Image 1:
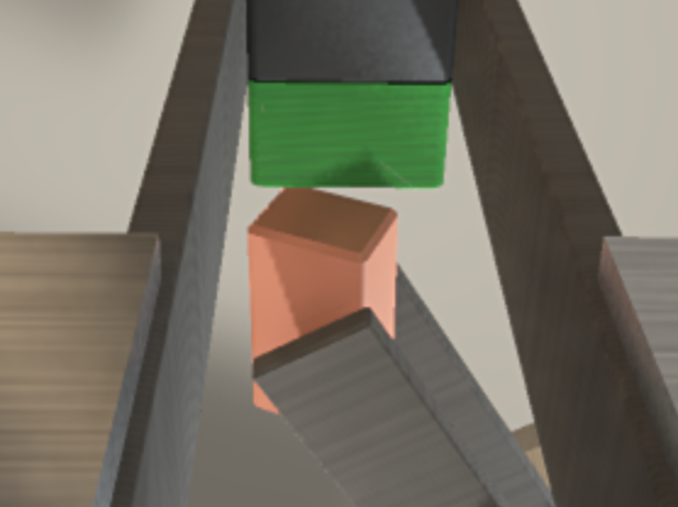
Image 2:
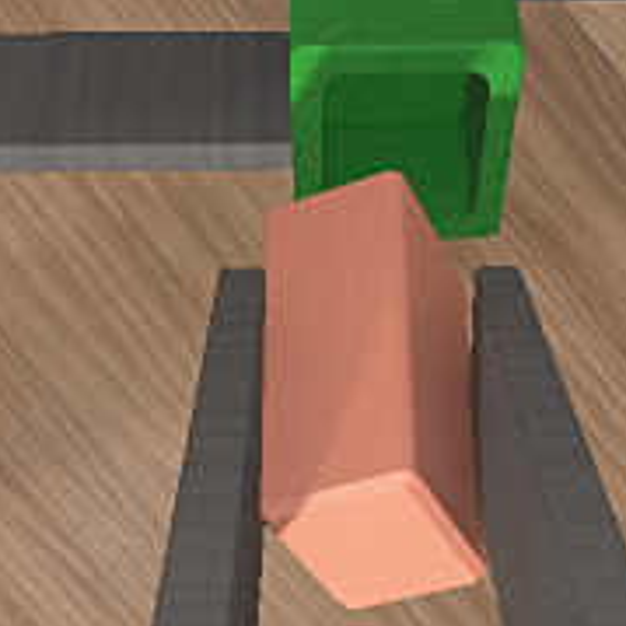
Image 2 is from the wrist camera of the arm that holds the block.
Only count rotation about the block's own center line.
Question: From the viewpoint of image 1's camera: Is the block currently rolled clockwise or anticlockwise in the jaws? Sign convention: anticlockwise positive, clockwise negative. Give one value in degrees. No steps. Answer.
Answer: -25
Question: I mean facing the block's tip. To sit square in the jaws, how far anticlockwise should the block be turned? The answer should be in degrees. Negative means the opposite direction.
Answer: 25
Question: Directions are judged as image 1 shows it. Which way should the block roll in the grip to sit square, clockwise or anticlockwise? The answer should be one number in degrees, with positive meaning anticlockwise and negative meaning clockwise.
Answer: 25
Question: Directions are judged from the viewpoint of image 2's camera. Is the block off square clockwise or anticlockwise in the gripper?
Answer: anticlockwise
